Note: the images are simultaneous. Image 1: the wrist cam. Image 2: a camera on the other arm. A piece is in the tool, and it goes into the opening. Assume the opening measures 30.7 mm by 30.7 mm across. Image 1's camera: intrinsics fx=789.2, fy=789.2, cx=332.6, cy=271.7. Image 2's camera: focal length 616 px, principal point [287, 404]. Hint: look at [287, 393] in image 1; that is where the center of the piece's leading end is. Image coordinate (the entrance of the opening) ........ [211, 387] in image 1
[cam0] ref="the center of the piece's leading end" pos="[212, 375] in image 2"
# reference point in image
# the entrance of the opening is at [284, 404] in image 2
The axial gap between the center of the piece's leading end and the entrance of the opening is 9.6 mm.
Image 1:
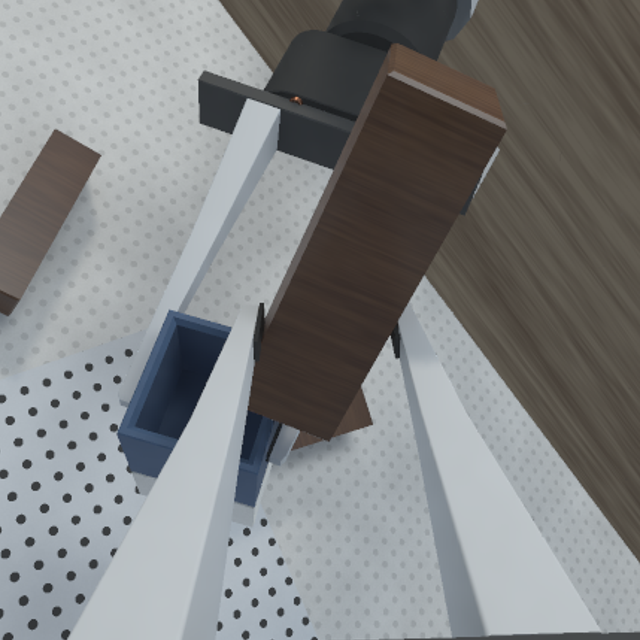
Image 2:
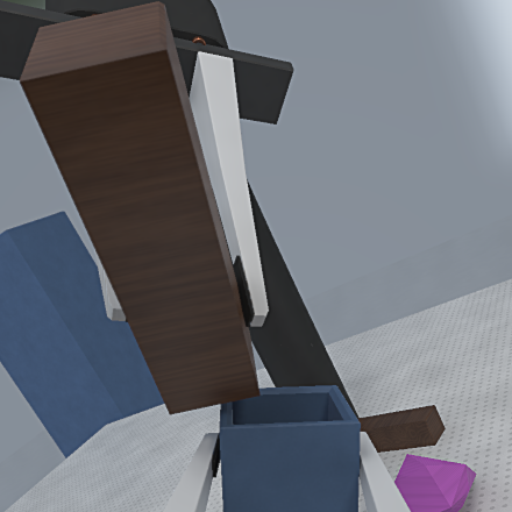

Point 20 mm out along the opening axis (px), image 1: [209, 356]
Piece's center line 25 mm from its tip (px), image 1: [326, 318]
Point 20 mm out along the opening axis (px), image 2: [283, 336]
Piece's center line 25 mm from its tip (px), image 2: [189, 307]
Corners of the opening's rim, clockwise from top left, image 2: [231, 391], [328, 388], [345, 418], [232, 423]
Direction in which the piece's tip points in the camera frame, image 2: [0.15, 0.65, 0.74]
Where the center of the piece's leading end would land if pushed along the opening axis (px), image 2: [214, 407]
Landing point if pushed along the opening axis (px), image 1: [285, 407]
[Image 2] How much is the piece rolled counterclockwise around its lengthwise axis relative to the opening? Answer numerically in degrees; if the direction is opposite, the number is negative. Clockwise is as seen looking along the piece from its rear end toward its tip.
1
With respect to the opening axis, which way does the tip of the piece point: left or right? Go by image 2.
Right
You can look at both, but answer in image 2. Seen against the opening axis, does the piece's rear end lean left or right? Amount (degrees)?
10° left
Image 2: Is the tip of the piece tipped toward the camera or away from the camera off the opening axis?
Away
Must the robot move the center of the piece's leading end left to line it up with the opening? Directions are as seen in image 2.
No
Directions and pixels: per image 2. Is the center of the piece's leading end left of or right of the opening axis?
Left
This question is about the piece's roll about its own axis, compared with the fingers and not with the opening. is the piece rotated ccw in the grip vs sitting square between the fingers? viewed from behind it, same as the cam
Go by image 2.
no
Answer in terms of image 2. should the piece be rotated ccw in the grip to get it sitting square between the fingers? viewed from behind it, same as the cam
yes
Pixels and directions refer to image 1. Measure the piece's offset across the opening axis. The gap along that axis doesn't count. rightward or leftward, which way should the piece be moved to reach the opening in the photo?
leftward
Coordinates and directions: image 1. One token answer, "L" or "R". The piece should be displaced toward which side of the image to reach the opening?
L
